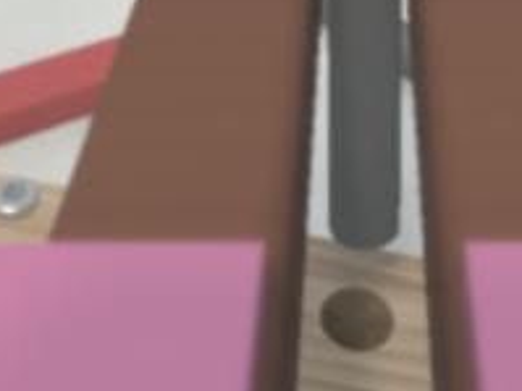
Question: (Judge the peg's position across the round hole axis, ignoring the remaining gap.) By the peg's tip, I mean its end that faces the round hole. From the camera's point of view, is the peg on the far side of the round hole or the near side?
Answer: The far side

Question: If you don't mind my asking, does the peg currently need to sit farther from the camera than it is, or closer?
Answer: closer

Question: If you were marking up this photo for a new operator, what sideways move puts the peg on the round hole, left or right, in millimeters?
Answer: Right, 0.8 mm

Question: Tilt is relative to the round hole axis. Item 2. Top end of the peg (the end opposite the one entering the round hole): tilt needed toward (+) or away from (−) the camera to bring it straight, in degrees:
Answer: 5°

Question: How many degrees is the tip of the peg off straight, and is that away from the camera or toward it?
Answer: 5°, toward the camera

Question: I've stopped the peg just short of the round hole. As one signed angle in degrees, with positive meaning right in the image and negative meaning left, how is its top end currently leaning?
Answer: -7°

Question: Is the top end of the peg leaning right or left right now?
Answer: Left

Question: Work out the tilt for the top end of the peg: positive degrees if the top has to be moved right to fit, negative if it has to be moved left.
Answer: +7°
